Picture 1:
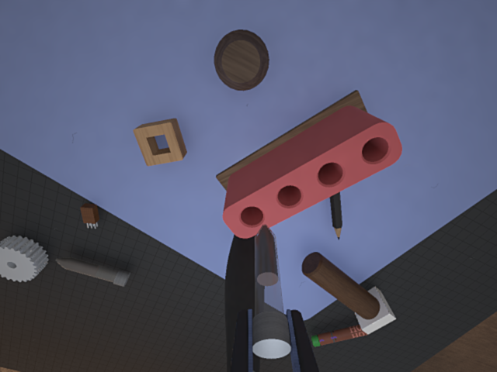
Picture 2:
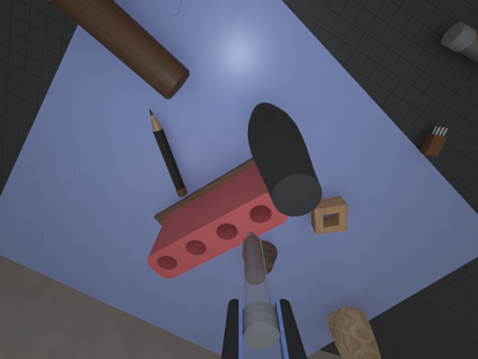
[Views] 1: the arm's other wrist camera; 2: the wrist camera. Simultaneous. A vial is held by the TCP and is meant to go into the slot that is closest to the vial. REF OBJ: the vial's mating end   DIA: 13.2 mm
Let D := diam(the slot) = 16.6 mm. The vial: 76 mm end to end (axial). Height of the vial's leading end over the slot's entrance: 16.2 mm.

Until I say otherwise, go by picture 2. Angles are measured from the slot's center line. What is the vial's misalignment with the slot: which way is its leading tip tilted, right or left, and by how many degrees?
Left, 2 degrees

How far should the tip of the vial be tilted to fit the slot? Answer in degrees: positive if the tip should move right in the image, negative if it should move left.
+2°

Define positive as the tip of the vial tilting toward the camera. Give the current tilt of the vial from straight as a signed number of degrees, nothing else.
-5

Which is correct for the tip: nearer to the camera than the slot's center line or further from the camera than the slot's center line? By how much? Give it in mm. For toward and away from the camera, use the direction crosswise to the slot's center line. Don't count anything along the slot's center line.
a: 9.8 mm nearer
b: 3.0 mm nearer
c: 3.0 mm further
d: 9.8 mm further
c

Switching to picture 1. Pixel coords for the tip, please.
x=264, y=225

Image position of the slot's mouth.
x=251, y=217

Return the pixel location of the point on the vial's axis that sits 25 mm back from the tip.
x=266, y=254

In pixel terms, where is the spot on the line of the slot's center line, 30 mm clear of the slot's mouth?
x=252, y=244

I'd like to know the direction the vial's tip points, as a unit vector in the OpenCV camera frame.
[0.02, -0.53, 0.85]

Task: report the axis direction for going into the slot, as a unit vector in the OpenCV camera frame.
[0.00, -0.46, 0.89]

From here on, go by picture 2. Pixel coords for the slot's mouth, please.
x=260, y=215

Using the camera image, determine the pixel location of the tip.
x=250, y=233

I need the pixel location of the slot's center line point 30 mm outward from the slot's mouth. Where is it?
x=264, y=242

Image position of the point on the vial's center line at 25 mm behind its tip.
x=253, y=256

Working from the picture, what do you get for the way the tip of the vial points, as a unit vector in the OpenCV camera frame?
[-0.02, -0.38, 0.93]

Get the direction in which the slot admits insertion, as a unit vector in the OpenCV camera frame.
[0.00, -0.46, 0.89]

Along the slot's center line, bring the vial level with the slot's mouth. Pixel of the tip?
x=249, y=219

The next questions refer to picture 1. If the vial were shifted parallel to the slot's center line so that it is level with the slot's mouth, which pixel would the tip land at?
x=263, y=212

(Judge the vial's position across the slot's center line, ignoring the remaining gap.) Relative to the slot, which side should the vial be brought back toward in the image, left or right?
Left
